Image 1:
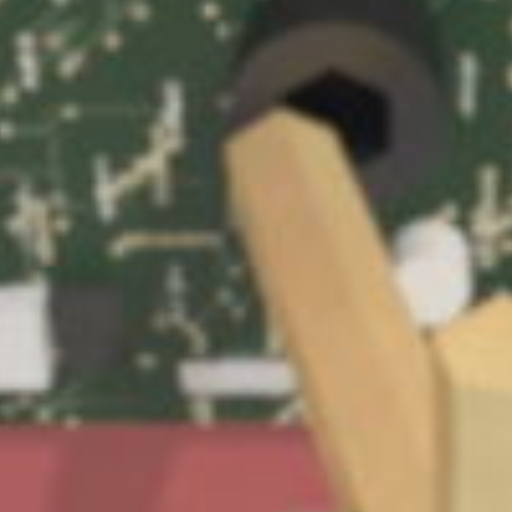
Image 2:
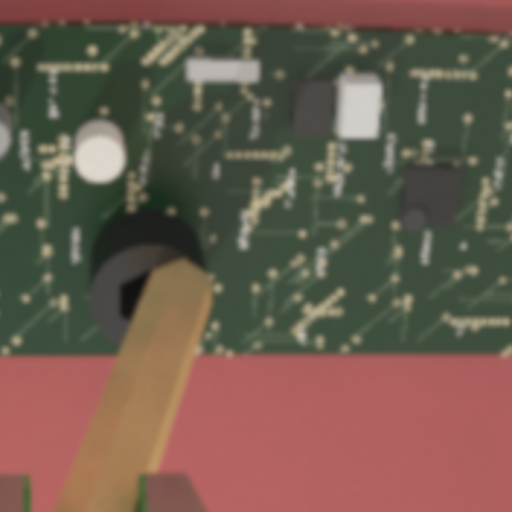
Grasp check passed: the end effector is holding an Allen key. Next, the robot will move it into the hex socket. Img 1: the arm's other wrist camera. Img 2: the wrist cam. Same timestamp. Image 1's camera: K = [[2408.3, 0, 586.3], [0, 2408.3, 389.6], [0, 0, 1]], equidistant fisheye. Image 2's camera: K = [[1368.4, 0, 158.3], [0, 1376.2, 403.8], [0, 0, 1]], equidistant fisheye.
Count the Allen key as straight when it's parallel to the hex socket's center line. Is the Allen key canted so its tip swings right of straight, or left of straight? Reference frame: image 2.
Right
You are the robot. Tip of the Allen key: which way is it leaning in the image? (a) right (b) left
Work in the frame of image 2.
a
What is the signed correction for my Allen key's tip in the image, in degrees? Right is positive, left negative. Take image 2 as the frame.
-13.4°
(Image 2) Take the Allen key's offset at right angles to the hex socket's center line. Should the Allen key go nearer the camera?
No
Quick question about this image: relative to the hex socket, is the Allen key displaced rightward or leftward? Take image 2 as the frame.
It's displaced rightward.
